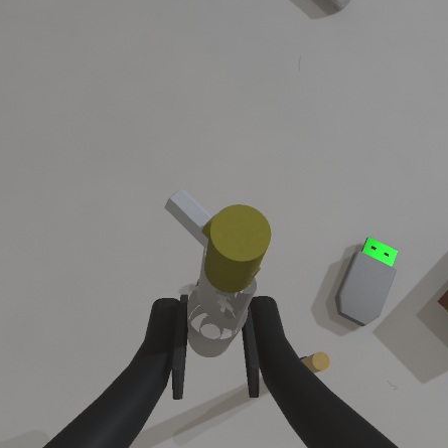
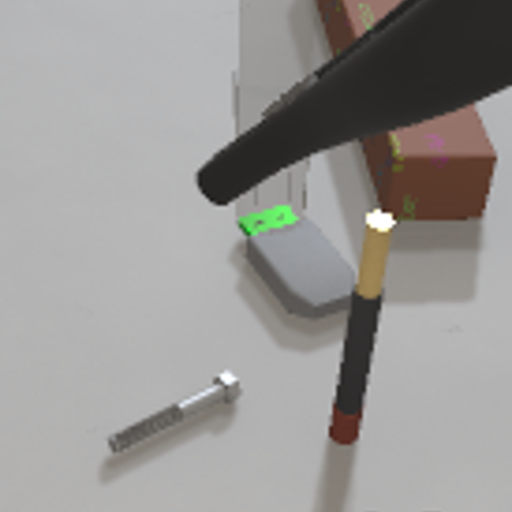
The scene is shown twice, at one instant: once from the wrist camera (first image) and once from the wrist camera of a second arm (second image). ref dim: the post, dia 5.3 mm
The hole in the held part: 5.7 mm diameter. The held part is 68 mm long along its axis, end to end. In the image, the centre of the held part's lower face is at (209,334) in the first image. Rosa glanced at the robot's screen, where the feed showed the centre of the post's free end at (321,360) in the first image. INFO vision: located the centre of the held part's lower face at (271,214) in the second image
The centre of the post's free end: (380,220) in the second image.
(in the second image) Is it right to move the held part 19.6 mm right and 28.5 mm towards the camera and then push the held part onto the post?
Not yet. That move goes the wrong way. Tilt the held part's tail end 3 degrees right, pivoting on its leading end. Move the held part 19.6 mm right and 28.5 mm away from the camera. Then push it straight on.
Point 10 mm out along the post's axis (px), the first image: (330,357)
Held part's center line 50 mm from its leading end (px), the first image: (228,273)
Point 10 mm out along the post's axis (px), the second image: (387,180)
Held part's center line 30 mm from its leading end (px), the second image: (275,58)
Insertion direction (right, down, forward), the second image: [-0.16, 0.75, 0.65]
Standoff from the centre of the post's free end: 21.0 mm
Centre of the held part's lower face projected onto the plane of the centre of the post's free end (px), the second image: (261,305)
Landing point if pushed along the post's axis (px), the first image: (205,345)
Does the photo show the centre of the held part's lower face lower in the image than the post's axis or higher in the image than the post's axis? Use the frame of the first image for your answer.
Higher
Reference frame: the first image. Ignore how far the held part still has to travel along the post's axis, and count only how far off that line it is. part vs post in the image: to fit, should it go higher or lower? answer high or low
low
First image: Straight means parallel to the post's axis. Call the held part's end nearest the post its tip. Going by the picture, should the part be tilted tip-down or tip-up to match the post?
tip-up
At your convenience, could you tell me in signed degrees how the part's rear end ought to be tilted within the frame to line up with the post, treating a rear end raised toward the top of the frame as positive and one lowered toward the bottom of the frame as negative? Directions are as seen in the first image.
-4°
